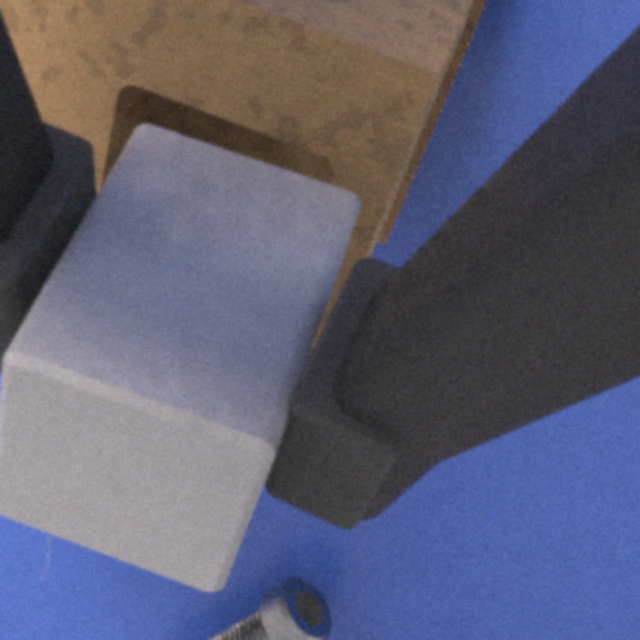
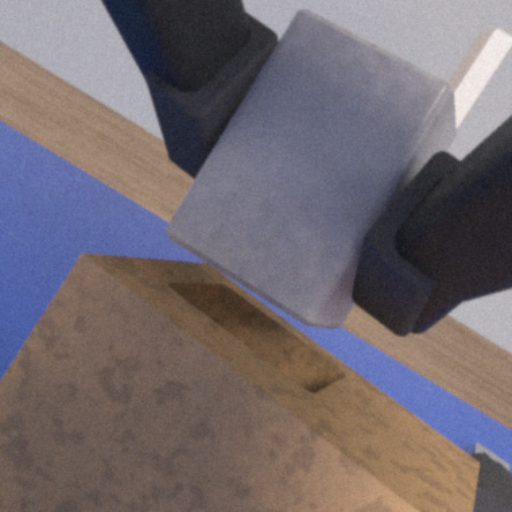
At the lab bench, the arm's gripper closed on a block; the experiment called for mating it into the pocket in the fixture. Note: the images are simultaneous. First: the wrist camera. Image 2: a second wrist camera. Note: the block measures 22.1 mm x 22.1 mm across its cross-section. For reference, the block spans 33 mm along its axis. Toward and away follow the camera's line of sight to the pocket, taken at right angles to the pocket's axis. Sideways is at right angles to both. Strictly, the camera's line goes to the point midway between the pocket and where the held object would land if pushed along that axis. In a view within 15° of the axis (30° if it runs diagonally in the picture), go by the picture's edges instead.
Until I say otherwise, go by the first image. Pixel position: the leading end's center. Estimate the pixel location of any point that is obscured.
[227, 241]
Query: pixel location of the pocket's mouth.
[203, 213]
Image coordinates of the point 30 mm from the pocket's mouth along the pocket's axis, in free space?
[87, 394]
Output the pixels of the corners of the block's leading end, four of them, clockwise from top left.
[145, 124], [355, 194], [300, 344], [116, 280]
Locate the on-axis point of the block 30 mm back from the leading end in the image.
[128, 462]
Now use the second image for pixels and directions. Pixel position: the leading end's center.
[255, 285]
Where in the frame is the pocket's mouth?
[262, 332]
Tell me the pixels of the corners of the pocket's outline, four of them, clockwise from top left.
[163, 282], [224, 283], [348, 374], [311, 395]
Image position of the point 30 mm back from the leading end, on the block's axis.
[373, 90]
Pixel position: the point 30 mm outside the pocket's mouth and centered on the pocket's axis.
[390, 142]
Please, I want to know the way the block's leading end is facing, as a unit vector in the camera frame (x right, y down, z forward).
[-0.52, 0.86, 0.01]
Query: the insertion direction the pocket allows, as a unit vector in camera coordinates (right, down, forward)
[-0.55, 0.83, 0.10]
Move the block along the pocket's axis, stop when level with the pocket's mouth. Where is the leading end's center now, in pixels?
[235, 315]
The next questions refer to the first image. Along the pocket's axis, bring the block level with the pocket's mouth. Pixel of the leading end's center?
[242, 216]
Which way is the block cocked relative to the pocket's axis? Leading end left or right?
left
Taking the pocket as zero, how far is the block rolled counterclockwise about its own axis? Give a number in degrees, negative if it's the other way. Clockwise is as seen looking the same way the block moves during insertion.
0
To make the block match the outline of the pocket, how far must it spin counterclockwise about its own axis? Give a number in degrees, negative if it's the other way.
0
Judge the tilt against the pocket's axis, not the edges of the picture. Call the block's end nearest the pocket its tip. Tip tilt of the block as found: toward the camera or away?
As found, the tip is tilted 4° toward the camera.
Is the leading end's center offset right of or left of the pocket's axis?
right
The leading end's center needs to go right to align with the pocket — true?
no
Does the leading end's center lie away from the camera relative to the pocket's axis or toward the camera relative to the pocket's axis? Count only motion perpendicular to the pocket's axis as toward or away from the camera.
toward
